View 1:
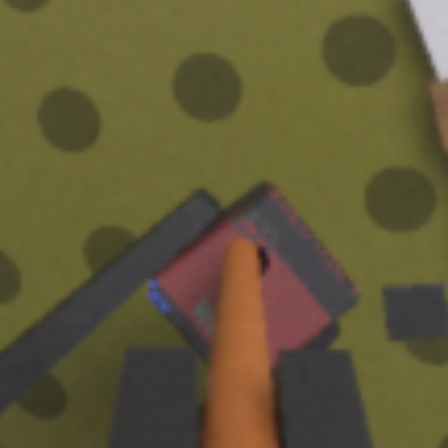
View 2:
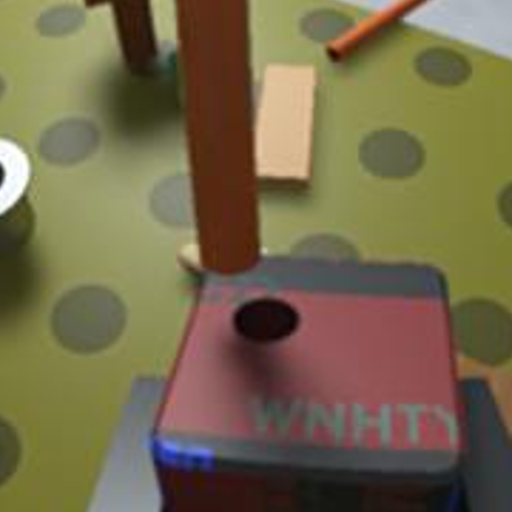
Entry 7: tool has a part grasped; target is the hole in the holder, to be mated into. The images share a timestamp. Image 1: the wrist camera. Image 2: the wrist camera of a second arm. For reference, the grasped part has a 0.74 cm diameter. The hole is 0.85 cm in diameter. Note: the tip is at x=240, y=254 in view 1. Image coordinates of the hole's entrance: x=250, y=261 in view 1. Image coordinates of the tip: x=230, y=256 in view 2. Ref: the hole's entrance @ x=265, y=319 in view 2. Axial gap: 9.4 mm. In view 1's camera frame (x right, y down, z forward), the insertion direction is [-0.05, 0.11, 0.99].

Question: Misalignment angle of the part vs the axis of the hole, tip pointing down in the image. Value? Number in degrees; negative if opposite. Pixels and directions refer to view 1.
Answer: 1
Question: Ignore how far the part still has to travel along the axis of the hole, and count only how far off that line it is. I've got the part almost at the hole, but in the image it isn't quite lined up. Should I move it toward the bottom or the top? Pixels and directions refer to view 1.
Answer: bottom
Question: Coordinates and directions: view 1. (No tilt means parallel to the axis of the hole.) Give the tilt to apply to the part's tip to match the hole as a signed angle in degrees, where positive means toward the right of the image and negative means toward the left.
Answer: -2°
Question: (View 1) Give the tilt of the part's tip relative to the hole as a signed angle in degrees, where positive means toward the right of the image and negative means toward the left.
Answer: +2°
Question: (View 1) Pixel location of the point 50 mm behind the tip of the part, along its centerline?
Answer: x=239, y=299
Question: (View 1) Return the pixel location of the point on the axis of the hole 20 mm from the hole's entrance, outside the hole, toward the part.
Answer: x=254, y=278
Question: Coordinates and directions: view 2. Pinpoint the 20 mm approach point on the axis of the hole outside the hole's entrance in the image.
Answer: x=263, y=180
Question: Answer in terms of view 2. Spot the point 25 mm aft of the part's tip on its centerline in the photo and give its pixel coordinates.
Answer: x=215, y=54
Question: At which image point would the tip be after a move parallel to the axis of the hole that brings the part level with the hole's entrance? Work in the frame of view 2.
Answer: x=233, y=316
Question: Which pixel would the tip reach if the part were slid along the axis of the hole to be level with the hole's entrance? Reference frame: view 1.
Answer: x=239, y=247
